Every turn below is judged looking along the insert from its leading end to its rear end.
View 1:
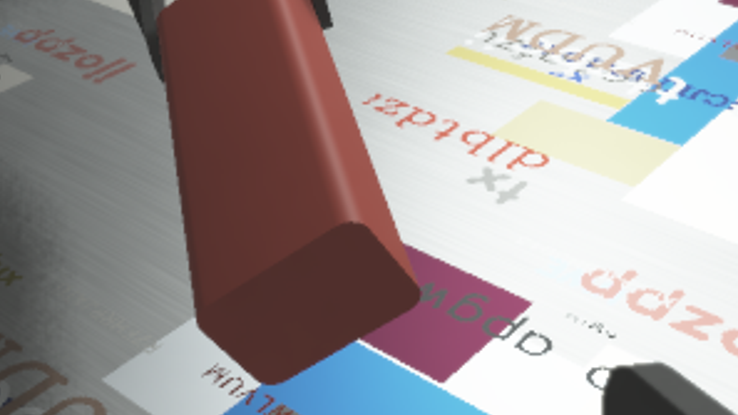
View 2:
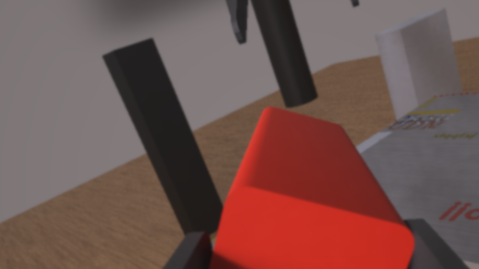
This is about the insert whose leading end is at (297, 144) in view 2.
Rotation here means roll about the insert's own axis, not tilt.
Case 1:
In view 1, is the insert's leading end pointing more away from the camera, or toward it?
Toward
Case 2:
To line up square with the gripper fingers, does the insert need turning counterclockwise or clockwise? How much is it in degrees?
Clockwise, 18.8°
